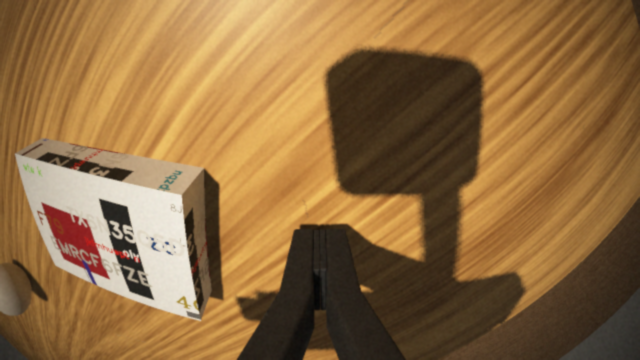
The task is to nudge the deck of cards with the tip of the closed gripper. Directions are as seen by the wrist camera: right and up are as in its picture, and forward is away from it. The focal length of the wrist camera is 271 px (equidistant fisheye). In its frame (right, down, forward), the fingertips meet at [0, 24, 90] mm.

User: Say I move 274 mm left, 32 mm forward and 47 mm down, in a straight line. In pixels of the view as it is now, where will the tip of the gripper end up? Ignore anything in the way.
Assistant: [14, 259]

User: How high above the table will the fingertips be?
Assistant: -3 mm

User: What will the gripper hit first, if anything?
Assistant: The deck of cards
